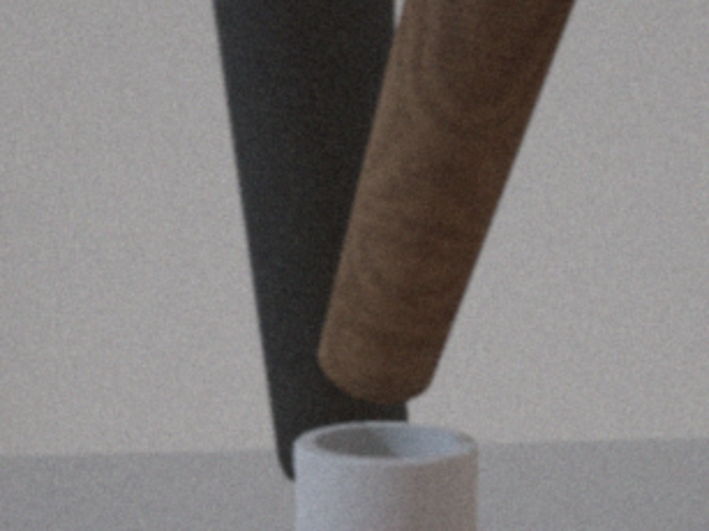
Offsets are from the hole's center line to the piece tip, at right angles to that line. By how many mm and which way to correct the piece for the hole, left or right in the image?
1.6 mm right
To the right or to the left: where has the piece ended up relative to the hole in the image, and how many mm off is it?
To the left, 1.6 mm
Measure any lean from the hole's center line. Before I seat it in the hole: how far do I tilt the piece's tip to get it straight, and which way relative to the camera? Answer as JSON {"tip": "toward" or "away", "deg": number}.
{"tip": "toward", "deg": 34.6}
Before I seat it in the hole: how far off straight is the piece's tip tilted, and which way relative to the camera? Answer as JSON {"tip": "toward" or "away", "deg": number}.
{"tip": "away", "deg": 34.6}
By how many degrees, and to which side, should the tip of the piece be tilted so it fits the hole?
13.0° to the right
